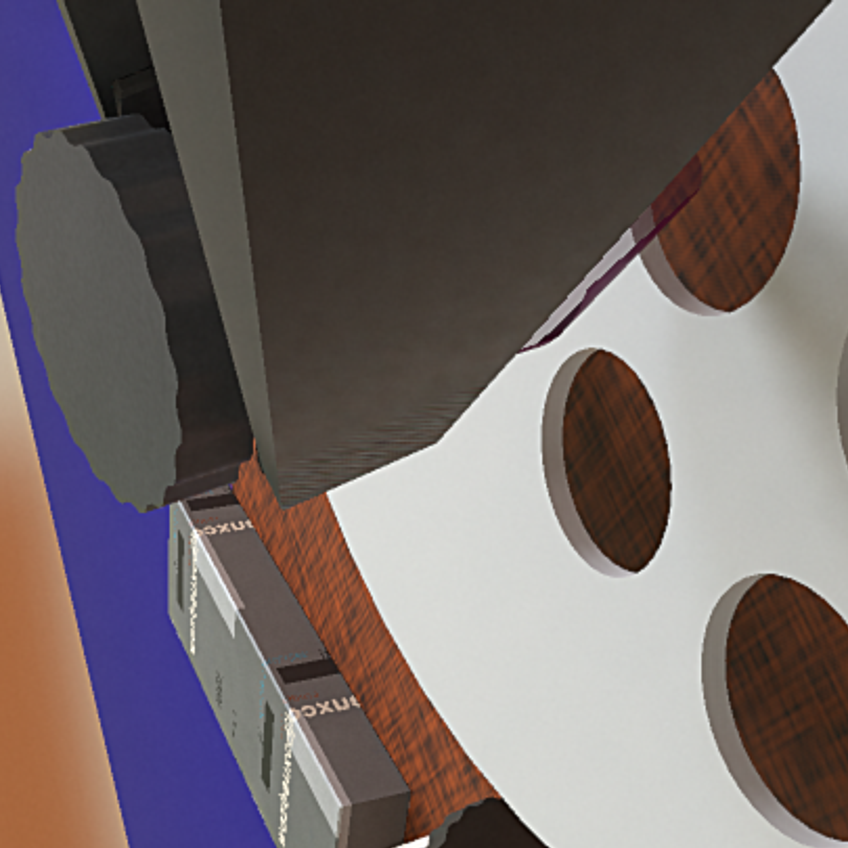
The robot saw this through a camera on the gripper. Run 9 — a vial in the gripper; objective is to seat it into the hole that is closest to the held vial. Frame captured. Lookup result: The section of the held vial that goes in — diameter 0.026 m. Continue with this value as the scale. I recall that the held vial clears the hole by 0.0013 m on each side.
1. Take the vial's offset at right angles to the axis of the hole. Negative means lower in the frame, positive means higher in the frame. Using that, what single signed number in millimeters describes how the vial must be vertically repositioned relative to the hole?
-0.9 mm
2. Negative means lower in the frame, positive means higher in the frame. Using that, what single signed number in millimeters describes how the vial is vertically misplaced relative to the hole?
+0.9 mm
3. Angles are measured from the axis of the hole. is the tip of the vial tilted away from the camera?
yes
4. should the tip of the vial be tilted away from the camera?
no
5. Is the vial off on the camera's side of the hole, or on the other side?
the other side
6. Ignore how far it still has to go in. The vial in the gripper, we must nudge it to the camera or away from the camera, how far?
To the camera, 1.0 mm.
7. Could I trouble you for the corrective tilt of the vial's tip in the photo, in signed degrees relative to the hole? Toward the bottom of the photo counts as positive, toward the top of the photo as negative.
+7°
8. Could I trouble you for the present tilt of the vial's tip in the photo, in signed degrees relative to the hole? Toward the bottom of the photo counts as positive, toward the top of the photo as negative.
-7°
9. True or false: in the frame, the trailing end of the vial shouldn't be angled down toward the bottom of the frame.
True
